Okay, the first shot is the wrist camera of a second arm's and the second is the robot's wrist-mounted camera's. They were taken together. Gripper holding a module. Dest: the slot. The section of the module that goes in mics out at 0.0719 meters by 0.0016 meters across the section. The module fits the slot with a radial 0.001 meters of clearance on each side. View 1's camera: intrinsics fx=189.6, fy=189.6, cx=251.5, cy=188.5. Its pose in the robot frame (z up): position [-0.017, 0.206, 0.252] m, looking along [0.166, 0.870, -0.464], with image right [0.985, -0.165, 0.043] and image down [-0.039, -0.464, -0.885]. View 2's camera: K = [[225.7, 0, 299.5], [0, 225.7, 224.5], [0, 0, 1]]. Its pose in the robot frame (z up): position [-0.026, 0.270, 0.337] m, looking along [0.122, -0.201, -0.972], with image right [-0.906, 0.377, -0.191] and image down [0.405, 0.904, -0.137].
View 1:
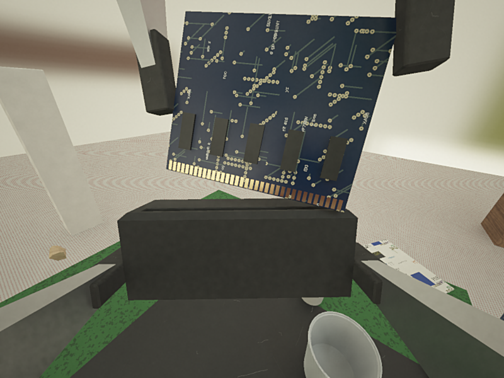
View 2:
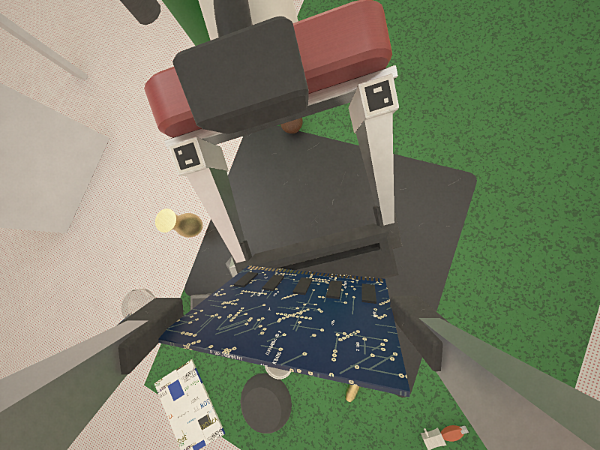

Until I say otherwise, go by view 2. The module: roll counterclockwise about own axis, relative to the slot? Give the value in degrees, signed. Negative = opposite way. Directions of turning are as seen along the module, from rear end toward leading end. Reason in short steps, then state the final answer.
Across its leading end, its midline runs from [250, 267] to [381, 279]
Matched to the slot, that would run from [253, 282] to [380, 261]
So it's rolled about 15° clockwise
=> -15
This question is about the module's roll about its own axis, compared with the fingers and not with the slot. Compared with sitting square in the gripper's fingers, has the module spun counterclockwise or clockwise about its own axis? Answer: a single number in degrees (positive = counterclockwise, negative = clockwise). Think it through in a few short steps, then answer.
Across its leading end, its midline runs from [250, 267] to [381, 279]
Square in the fingers, that would run from [250, 266] to [381, 280]
So it's rolled about 1° counterclockwise
=> 1
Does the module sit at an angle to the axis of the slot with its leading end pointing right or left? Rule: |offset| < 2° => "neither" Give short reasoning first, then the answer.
Leading end at [311, 272]
50 mm back along its center line: [276, 337]
If it were straight, that would be at [308, 332]
The difference has a component of 31.9 px left
At about 3.28 px/mm, that's 31.9 / 3.28 = 9.7 mm
Its rear end leans asin(9.7 / 50) = 11° that way, so its leading end points right
=> right
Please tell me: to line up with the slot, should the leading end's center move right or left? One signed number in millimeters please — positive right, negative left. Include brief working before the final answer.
Leading end at [311, 272], slot at [312, 262]
Gap along the axis ≈ 7.2 mm
Pushed straight in, it lands at [311, 268]
Its miss has a component of 0.9 px left
Scale that way ≈ 1.82 px/mm
Offset = 0.9 / 1.82 = 0.5 mm
=> 0.5
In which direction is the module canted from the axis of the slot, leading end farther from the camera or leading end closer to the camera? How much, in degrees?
closer, 4°
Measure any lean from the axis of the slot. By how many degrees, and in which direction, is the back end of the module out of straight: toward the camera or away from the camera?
4°, away from the camera
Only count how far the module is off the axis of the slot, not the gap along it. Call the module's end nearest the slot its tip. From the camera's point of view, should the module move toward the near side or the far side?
Toward the near side.
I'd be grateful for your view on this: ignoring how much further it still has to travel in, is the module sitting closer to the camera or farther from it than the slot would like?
farther
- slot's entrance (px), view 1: [242, 208]
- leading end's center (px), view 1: [246, 188]
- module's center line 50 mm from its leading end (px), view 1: [273, 48]
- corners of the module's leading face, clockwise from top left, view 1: [168, 170], [171, 169], [338, 210], [339, 211]
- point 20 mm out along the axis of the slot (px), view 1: [241, 155]
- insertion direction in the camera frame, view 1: [0.01, 0.98, 0.17]
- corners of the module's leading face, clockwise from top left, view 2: [250, 265], [381, 278], [381, 281], [250, 268]
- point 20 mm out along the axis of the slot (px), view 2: [312, 276]
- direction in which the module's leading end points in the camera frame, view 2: [0.26, -0.20, 0.94]
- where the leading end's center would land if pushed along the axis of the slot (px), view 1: [246, 206]
